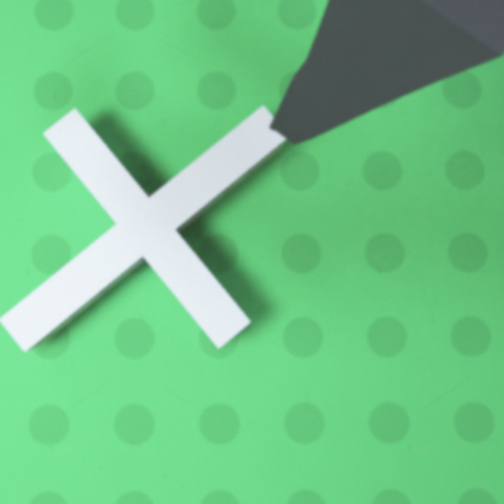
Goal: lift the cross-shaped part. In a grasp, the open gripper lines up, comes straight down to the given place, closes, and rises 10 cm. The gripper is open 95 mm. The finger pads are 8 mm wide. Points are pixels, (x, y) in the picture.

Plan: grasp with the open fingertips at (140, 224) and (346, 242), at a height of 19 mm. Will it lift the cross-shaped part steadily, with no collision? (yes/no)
no
